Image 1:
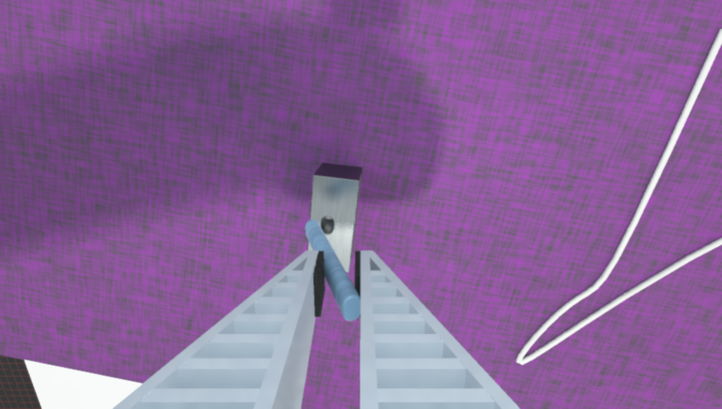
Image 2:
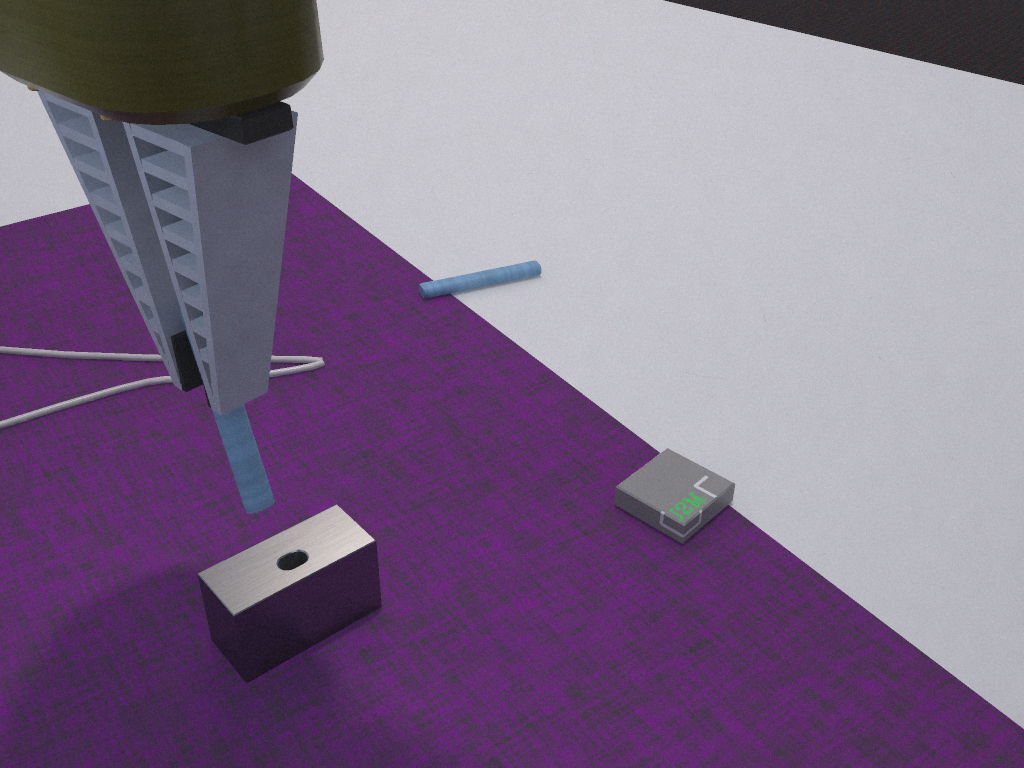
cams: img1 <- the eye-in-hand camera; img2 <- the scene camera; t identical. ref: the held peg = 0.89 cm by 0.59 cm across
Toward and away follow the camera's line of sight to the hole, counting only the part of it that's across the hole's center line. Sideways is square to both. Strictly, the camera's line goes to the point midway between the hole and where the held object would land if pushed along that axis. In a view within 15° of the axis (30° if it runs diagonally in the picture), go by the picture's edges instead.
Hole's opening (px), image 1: (327, 225)
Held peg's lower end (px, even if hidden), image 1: (312, 228)
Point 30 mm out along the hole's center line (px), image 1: (317, 250)
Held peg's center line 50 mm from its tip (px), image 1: (343, 289)
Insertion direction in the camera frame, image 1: [0.06, -0.31, 0.95]
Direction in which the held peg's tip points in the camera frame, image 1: [-0.31, -0.34, 0.89]
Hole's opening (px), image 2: (292, 559)
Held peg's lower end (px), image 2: (260, 507)
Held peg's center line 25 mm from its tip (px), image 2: (234, 427)
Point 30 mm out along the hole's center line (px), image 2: (281, 484)
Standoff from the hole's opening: 28.2 mm
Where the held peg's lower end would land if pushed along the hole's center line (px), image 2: (272, 579)
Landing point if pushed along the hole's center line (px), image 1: (322, 208)
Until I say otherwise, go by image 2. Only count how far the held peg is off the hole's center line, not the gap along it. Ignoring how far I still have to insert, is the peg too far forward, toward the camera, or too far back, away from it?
It's too far forward.
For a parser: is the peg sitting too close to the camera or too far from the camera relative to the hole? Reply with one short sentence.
It is too close to the camera.
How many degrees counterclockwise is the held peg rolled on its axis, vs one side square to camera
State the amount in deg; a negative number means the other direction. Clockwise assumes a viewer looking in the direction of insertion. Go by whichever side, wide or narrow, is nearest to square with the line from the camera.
26
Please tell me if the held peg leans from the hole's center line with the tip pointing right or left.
Right
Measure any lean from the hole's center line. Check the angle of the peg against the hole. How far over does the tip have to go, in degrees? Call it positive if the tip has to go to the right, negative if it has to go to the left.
-8°
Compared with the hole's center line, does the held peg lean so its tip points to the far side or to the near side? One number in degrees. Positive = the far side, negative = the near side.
-20
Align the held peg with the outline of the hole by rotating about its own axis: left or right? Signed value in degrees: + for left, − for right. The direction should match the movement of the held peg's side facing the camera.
6
